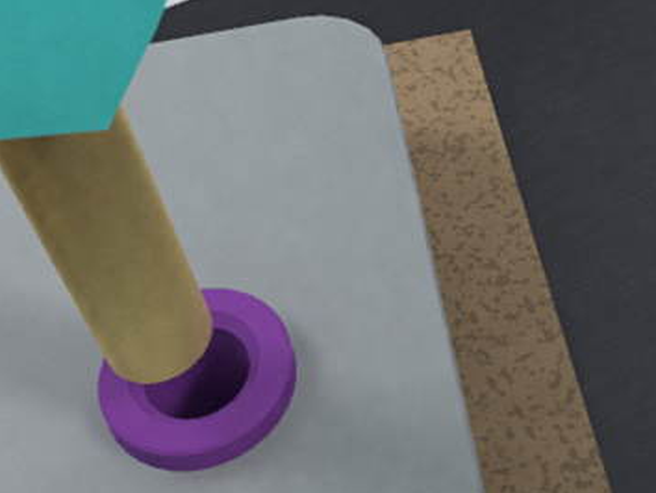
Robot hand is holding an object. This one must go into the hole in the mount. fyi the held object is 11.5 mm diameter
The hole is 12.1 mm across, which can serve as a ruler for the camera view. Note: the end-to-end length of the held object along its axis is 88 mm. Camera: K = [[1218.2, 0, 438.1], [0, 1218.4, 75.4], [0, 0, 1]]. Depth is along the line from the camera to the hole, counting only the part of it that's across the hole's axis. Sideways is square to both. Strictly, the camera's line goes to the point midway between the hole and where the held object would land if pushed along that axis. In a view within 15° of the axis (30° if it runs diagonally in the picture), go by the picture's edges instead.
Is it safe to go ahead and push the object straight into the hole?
No. Swing the object's rear end 2° right, pivoting on its lower end. Move the object 2.3 mm right and 1.4 mm away from the camera. Then slide it straight in.
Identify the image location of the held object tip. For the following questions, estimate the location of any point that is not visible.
(158, 334)
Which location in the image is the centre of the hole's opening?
(194, 364)
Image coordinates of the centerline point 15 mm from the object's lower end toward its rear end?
(117, 250)
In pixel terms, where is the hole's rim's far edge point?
(178, 325)
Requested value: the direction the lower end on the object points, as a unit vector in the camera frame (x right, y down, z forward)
[0.10, 0.69, 0.71]
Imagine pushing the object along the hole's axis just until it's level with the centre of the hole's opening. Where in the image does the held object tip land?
(178, 383)
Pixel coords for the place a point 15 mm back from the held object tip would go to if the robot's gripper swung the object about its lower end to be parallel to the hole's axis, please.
(121, 244)
